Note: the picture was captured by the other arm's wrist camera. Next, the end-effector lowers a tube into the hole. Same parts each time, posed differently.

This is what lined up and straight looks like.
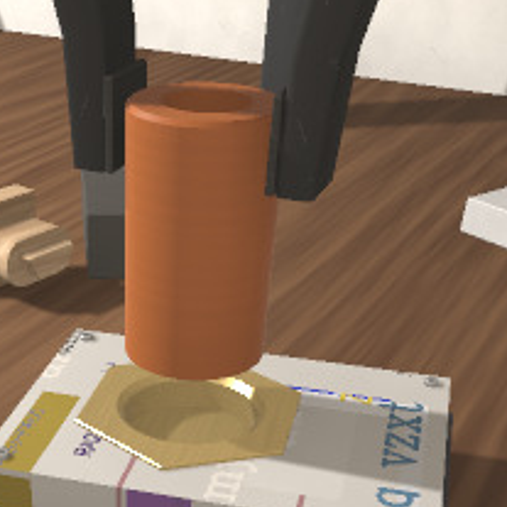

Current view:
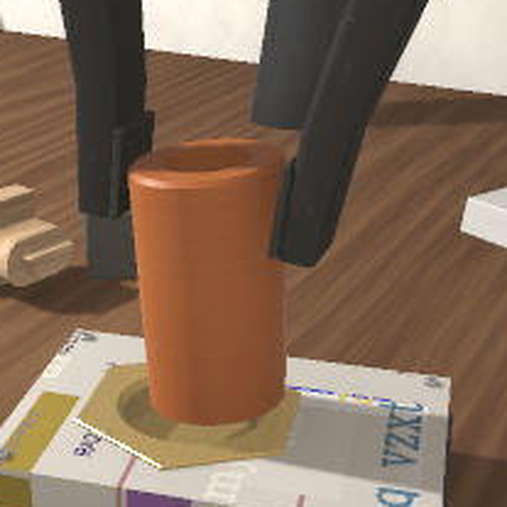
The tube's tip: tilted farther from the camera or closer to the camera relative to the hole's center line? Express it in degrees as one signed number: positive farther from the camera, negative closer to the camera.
-1
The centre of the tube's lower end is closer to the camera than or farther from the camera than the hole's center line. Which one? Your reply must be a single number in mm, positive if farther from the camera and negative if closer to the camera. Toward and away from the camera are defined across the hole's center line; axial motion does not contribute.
-2.6
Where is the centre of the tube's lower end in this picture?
[217, 392]
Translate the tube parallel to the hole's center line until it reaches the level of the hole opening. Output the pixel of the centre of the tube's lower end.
[216, 410]
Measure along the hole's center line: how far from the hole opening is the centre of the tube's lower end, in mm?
5.6 mm

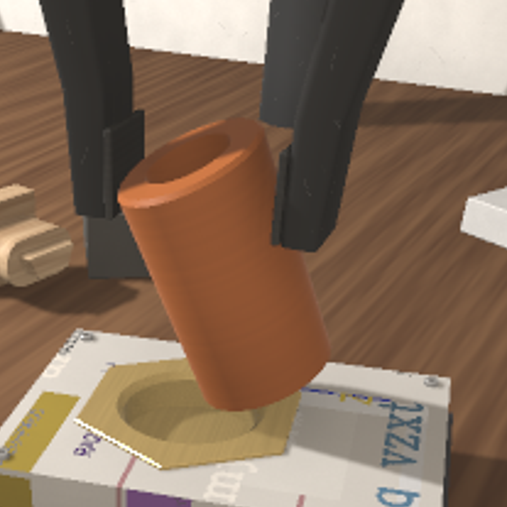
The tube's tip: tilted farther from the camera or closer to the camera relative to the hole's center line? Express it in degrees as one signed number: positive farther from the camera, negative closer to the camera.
5
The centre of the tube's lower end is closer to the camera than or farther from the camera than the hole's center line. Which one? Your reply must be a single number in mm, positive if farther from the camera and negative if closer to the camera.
4.6
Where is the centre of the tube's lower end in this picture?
[265, 368]
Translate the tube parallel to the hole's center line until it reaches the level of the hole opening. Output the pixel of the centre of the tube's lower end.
[261, 401]
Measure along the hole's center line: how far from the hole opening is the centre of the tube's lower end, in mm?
10.2 mm

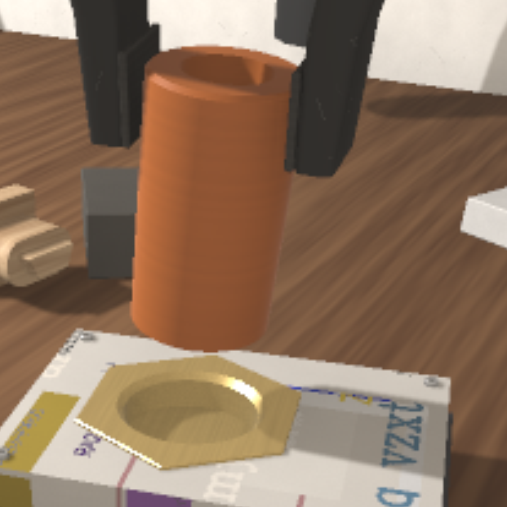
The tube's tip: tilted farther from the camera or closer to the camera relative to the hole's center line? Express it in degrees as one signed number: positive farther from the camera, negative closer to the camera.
4
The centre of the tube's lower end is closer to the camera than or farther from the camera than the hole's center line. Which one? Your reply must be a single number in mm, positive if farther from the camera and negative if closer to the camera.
6.5
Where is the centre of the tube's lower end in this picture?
[199, 316]
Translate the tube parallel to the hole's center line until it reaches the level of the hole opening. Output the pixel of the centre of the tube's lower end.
[195, 394]
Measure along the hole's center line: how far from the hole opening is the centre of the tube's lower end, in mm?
23.1 mm

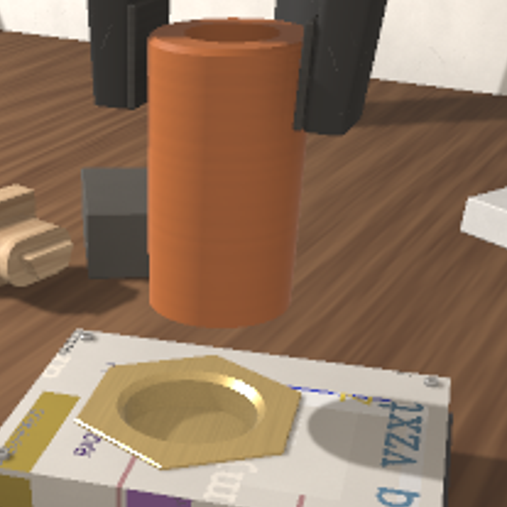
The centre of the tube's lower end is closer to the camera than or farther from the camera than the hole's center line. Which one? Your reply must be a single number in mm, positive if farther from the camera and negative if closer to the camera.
3.3
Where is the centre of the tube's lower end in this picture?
[219, 297]
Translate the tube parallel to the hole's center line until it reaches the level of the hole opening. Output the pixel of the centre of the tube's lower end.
[212, 400]
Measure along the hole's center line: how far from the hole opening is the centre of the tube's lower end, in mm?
29.7 mm

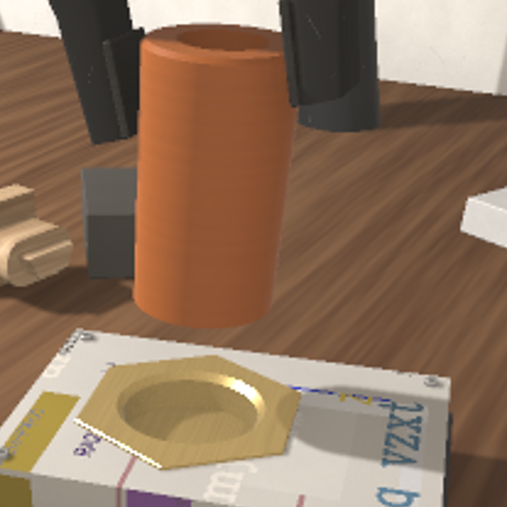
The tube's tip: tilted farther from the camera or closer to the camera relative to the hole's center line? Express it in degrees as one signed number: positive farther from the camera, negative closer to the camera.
1
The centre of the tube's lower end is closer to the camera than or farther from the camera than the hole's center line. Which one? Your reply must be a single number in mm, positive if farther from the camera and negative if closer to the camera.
8.0
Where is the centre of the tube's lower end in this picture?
[203, 297]
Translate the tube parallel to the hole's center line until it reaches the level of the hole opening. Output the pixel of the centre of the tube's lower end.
[197, 391]
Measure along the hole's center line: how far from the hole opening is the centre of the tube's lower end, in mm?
27.6 mm

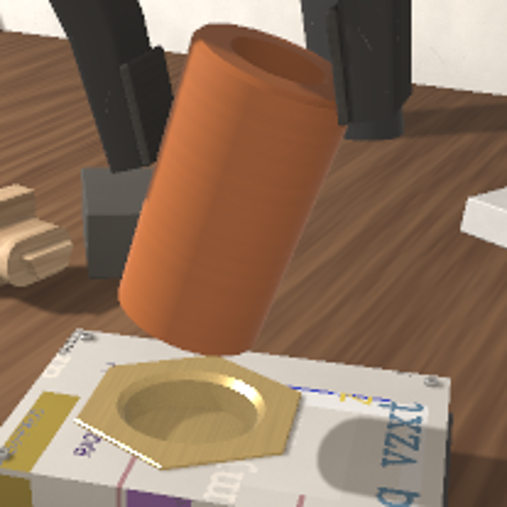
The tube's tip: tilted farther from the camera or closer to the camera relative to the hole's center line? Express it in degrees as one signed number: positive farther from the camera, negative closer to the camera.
5
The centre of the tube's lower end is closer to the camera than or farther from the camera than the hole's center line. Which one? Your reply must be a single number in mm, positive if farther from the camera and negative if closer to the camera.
-7.7
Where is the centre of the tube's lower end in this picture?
[188, 313]
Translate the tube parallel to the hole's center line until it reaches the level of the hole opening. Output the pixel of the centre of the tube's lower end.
[183, 418]
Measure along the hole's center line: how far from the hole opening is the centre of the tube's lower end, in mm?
30.0 mm

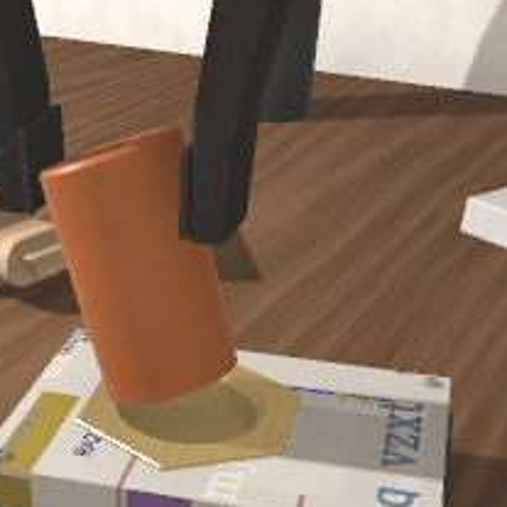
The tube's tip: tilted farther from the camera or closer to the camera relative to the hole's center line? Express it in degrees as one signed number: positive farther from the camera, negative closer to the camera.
-10
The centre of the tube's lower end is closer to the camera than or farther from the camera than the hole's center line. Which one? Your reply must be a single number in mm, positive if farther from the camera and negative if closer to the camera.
2.1
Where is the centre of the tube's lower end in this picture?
[172, 377]
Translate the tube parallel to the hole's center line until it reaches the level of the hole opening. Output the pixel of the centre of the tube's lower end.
[171, 400]
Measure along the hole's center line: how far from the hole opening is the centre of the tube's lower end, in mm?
7.1 mm
